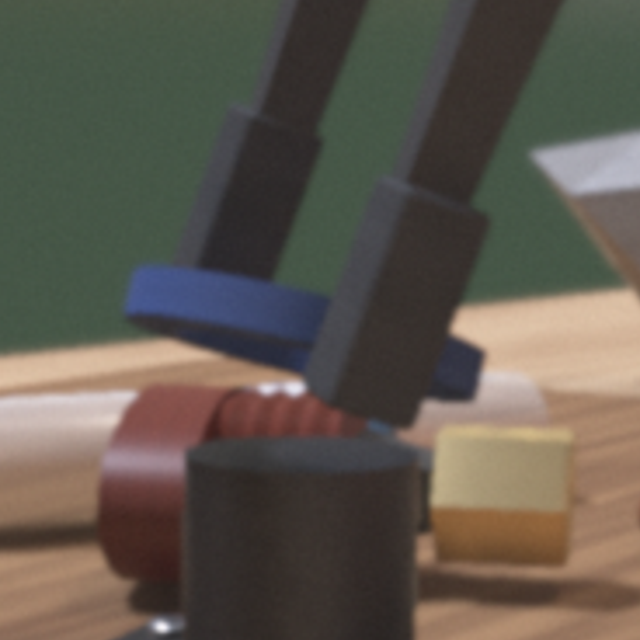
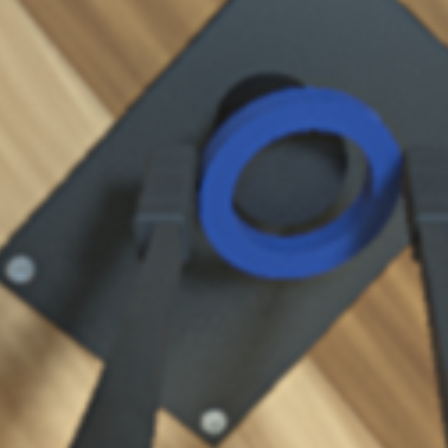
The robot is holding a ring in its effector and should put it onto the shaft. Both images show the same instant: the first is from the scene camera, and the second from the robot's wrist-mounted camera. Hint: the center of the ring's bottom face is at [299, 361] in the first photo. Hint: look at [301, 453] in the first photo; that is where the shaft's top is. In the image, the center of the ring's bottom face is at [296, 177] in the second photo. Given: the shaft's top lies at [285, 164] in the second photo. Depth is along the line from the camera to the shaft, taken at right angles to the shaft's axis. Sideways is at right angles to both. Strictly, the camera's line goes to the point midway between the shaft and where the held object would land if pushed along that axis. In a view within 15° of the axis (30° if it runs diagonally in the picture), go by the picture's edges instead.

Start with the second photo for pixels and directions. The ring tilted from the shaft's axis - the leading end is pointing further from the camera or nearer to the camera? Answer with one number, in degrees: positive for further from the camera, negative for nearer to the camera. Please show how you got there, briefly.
If it were straight, the ring would be seen about 18° from end-on
It's seen about 36° from end-on
Its rear end leans 36 - 18 = 18° further from the camera, so its leading end points nearer to the camera
So: -18
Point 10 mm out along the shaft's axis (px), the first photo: [303, 344]
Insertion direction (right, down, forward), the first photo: [-0.02, 0.99, 0.10]
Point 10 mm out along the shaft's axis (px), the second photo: [293, 181]
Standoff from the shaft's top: 8.4 mm
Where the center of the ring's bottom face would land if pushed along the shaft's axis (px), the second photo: [290, 163]
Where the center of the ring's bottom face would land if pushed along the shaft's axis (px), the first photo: [298, 452]
